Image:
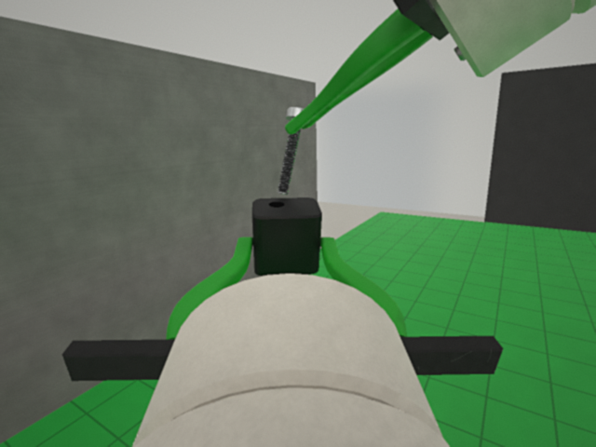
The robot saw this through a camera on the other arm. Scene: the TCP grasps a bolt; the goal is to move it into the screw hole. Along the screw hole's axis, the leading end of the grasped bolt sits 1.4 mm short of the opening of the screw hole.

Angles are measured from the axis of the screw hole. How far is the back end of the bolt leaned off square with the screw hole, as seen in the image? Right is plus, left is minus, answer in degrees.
12°
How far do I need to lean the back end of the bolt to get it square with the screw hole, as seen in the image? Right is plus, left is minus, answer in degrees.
-12°
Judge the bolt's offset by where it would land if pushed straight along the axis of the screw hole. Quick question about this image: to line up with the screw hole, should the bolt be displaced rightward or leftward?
It should be displaced leftward.
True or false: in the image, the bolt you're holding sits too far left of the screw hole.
False
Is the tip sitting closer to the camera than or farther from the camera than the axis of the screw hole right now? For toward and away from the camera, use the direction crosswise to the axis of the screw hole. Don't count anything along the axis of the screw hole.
farther
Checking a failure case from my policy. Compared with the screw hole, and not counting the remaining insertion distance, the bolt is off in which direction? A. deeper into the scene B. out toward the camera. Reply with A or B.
A
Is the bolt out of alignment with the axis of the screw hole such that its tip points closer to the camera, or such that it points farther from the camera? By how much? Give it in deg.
closer, 25°
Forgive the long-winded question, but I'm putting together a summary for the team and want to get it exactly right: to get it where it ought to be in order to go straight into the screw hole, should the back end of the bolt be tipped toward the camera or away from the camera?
Toward
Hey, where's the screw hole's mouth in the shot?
(276, 204)
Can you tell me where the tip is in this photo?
(282, 193)
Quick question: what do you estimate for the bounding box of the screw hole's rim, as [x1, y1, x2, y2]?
[268, 201, 284, 207]
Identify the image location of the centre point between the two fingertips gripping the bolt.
(295, 128)
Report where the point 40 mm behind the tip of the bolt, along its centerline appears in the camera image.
(298, 113)
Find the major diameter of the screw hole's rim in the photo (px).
16 px
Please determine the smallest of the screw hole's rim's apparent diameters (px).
6 px
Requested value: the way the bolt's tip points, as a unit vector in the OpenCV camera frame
[-0.20, 0.98, 0.01]
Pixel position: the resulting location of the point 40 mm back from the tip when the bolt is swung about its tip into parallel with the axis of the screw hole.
(282, 108)
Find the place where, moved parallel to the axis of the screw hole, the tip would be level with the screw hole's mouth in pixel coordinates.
(282, 196)
